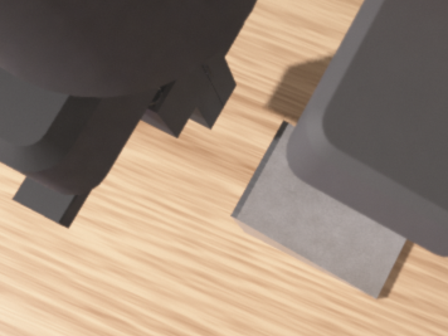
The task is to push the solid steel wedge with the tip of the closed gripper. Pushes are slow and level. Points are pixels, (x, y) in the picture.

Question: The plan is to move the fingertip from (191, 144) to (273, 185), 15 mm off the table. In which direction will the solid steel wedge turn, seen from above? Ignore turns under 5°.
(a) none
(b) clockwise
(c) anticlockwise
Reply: a
